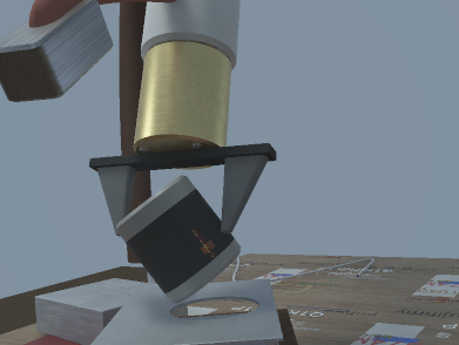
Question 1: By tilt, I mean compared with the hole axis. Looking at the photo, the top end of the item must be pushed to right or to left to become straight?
right
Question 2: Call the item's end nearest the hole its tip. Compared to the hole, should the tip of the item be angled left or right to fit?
Left.
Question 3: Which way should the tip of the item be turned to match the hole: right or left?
Left
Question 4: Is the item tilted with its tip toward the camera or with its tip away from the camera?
It's tilted 2° with its tip toward the camera.
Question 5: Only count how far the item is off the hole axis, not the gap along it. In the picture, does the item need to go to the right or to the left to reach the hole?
It needs to go to the right.
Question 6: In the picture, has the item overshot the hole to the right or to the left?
It has overshot to the left.
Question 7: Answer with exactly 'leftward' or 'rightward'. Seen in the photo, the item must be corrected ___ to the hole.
rightward
